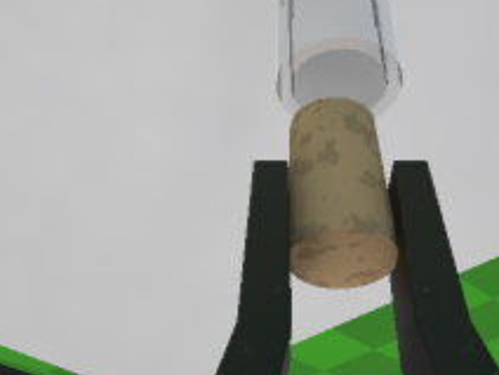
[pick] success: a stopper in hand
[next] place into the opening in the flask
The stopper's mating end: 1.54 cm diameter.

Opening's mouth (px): (339, 85)
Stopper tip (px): (332, 127)
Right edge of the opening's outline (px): (387, 81)
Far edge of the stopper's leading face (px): (334, 155)
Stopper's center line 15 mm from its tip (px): (337, 198)
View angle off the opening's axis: 44°
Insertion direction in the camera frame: [0.00, -0.79, 0.62]
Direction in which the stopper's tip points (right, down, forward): [0.00, -0.79, 0.62]
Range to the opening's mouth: 12.7 cm
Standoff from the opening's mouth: 4.0 mm
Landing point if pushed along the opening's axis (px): (330, 110)
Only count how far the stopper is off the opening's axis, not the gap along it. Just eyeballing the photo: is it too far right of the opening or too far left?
It's too far left.
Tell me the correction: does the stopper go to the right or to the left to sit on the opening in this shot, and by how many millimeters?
To the right, 1.7 millimeters
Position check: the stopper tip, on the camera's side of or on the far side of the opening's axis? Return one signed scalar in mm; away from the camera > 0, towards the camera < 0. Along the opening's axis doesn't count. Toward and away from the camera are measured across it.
5.6
